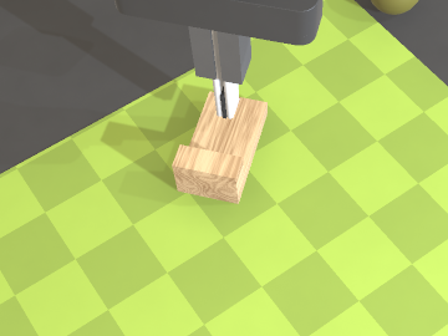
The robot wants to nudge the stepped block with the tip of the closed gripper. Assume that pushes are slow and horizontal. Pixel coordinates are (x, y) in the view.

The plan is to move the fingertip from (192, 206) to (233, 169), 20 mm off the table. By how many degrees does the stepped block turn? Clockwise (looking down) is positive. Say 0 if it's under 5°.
-18
